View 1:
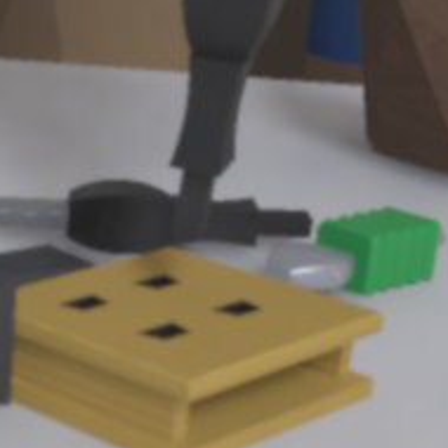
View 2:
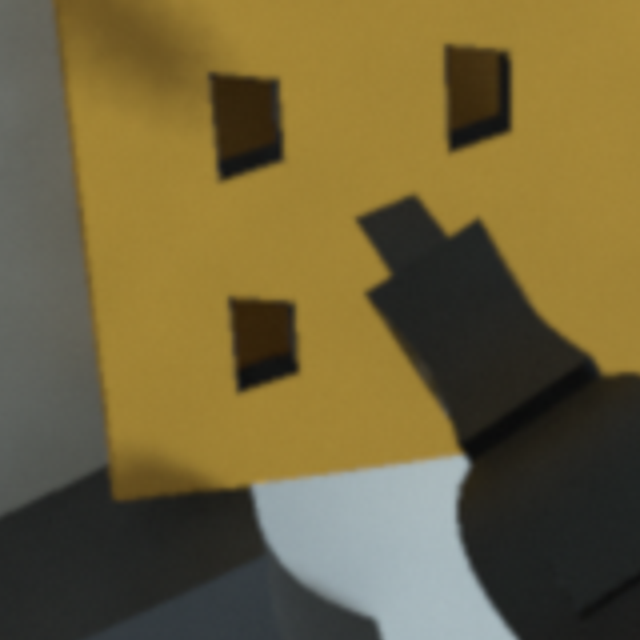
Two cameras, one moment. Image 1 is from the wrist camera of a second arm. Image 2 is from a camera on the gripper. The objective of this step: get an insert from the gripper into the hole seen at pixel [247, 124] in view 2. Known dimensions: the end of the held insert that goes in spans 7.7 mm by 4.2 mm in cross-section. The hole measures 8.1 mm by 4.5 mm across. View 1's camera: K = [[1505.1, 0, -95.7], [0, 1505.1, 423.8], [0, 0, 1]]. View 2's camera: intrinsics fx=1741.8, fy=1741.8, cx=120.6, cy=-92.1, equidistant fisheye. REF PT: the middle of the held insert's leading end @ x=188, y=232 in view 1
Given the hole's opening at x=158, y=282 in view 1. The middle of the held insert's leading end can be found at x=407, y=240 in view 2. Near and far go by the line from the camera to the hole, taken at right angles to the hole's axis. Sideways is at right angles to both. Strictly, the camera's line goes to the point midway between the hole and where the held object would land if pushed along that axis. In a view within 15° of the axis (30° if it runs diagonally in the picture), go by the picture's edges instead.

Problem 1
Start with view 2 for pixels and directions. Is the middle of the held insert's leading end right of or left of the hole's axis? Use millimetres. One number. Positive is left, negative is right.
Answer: -7.2
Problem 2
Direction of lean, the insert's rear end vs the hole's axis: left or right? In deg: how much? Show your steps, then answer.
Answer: Tip at x=407, y=240
30 mm back along its center line: x=581, y=489
If it were straight, that would be at x=525, y=503
The difference has a component of 58.5 px right
At about 19.98 px/mm, that's 58.5 / 19.98 = 2.9 mm
Its rear end leans asin(2.9 / 30) = 6° that way, so its tip points left
So: Right, 6°
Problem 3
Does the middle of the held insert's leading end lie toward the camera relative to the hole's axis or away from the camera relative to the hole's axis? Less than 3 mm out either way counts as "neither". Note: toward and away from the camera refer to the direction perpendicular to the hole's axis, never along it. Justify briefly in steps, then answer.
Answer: View 2: tip at x=407, y=240, hole at x=247, y=124
View 1: tip at x=188, y=232, hole at x=158, y=282
Let g be the gap along the axis, d the offset away from view 2's camera, and s the offset to the right in view 2
s ≈ 7.2 mm
In view 2 it looks 10.4 mm out along the axis: 0.4 g + 0.91 d - 0.07 s = 10.4
In view 1 it looks 8.1 mm out along the axis: 0.95 g - 0.28 d - 0.12 s = 8.1
Solving: g = 11.5 mm, d = 6.9 mm
So: Away
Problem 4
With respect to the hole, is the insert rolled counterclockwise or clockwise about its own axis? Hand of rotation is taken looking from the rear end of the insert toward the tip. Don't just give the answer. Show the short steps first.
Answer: Across its tip, its midline runs from x=380, y=258 to x=434, y=222
Matched to the hole, that would run from x=376, y=246 to x=437, y=235
So it's rolled about 27° counterclockwise
So: Counterclockwise
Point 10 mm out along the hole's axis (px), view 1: x=164, y=223
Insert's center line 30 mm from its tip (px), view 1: x=225, y=41
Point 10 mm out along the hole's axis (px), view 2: x=266, y=184
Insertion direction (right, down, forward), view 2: [-0.05, -0.27, 0.96]
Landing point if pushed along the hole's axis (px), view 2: x=374, y=169
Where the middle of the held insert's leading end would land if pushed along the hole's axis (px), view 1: x=181, y=301
